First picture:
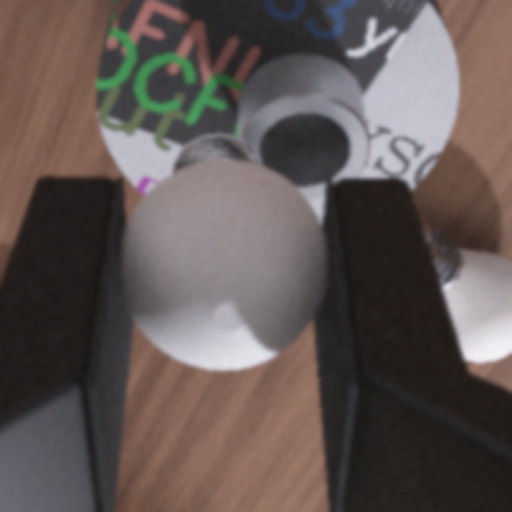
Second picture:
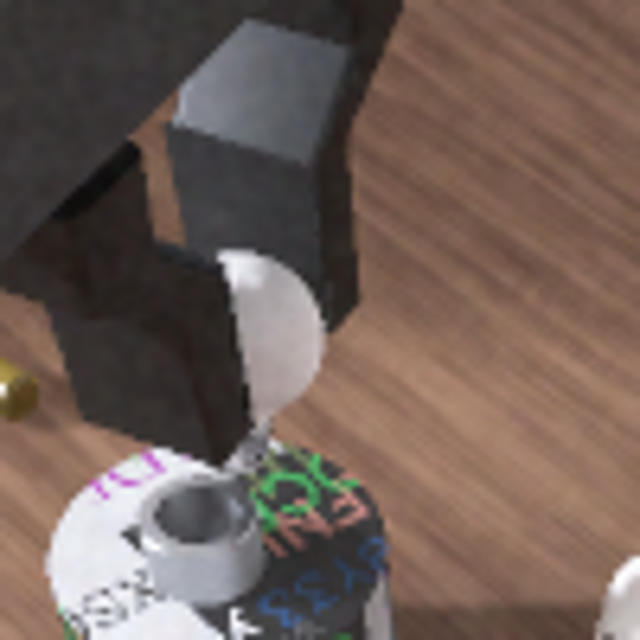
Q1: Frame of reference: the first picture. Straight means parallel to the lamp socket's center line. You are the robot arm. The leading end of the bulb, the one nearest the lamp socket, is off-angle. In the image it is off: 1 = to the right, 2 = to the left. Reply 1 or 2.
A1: 2

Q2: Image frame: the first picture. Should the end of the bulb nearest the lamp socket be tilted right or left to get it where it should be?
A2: right

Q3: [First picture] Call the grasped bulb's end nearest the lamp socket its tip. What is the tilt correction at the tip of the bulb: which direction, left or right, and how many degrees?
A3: Right, 4°

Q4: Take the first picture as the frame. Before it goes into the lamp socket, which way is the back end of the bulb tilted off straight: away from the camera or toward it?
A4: The back end is tilted 14° toward the camera.

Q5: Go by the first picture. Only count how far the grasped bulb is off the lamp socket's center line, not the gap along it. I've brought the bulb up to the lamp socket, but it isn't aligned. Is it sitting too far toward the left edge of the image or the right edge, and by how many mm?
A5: The left edge, 12 mm
